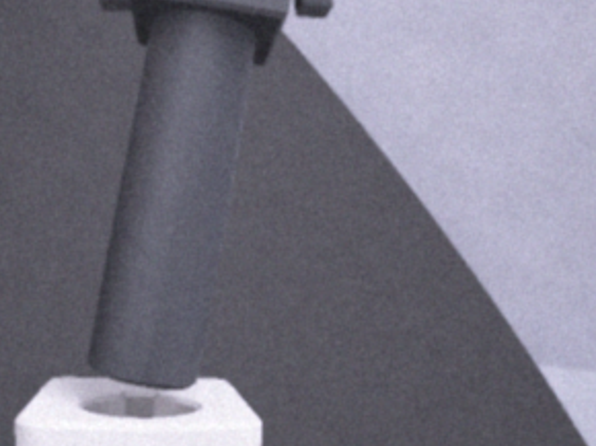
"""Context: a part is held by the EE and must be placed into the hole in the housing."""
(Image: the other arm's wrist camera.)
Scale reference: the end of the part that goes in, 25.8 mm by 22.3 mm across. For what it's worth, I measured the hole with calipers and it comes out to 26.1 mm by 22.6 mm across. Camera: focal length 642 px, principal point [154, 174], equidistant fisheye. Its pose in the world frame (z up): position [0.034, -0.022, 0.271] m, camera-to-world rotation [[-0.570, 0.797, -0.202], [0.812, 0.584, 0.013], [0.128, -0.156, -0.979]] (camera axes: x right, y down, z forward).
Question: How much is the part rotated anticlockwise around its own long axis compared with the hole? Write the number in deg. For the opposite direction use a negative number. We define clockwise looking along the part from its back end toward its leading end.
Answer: -3
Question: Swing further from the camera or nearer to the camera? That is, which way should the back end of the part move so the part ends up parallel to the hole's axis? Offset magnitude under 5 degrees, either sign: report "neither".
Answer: neither
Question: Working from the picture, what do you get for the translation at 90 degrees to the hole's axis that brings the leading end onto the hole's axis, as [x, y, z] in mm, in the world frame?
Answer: [0.2, -0.2, 2.2]
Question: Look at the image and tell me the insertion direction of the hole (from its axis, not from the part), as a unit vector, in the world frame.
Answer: [0.82, 0.57, 0.00]
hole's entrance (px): [140, 405]
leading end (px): [140, 377]
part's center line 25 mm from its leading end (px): [163, 255]
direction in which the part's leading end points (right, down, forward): [-0.18, 0.97, -0.14]
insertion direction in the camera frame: [-0.01, 0.99, -0.16]
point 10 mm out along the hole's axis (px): [140, 355]
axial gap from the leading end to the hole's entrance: 5.2 mm
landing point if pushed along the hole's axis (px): [140, 403]
